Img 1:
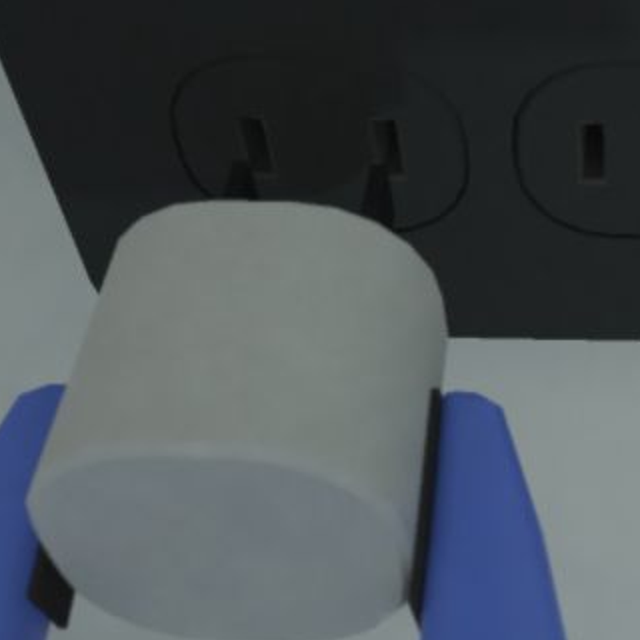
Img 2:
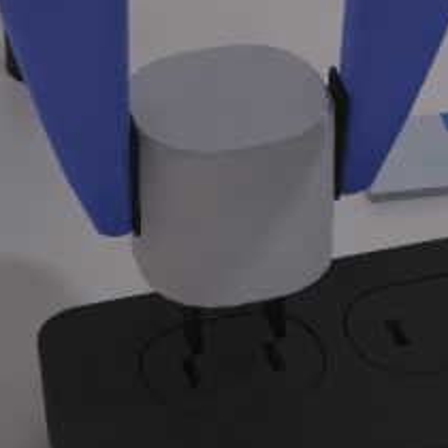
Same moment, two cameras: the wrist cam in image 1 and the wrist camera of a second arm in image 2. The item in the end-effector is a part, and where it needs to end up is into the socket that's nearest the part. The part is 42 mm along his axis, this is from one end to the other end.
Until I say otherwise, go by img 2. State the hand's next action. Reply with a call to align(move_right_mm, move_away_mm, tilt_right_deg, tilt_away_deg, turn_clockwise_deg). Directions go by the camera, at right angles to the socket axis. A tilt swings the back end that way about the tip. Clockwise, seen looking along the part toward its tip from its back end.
align(-0.3, -0.1, 0, 0, 0)
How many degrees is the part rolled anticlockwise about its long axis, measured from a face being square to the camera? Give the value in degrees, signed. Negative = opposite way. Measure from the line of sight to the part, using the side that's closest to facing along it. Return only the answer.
14
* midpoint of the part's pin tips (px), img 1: (316, 185)
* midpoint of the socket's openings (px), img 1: (322, 149)
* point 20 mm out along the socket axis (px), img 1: (285, 301)
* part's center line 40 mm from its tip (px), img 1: (229, 541)
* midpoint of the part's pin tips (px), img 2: (233, 335)
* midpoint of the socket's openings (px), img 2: (232, 362)
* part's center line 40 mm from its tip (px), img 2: (226, 105)
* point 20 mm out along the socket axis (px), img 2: (229, 255)
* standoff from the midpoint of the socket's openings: 0.51 cm
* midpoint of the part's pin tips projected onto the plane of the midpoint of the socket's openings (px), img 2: (234, 361)
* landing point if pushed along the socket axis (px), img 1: (324, 149)
